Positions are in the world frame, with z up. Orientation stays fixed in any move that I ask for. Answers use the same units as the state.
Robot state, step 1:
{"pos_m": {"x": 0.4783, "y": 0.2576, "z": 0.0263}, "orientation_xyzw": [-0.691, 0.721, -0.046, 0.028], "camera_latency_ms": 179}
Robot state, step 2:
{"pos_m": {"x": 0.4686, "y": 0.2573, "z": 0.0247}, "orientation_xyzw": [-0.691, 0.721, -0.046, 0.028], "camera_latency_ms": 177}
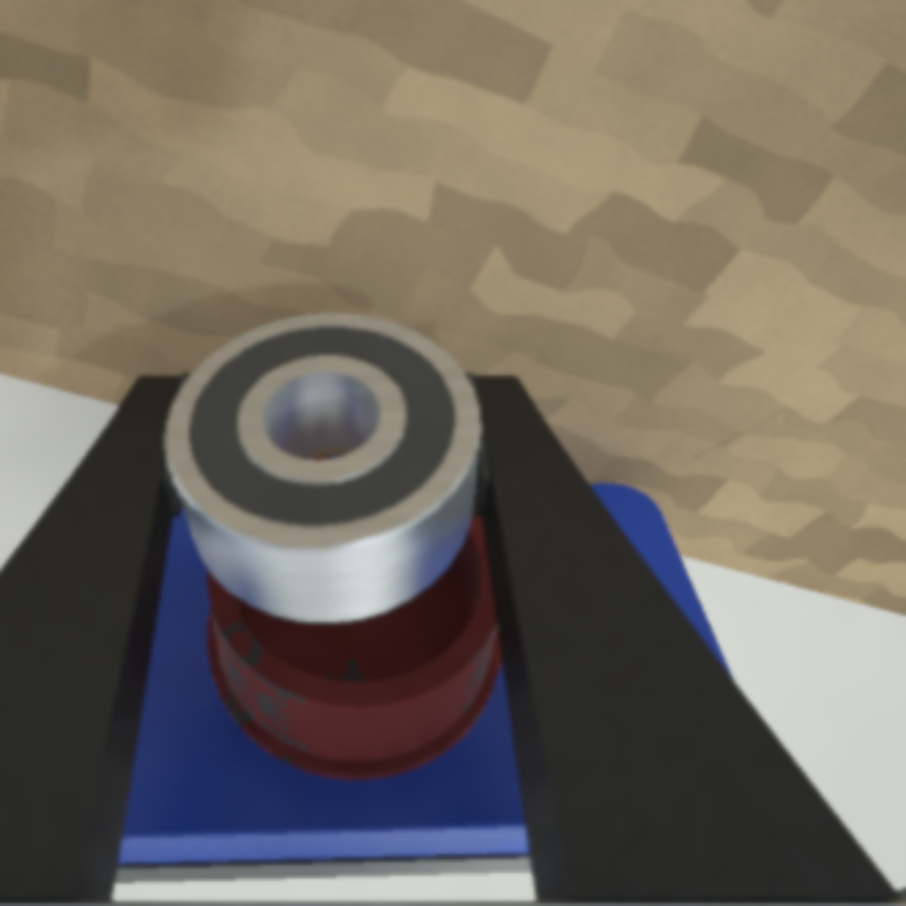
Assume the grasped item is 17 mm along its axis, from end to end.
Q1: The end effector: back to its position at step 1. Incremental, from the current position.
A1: {"x": 0.0097, "y": 0.0003, "z": 0.0016}
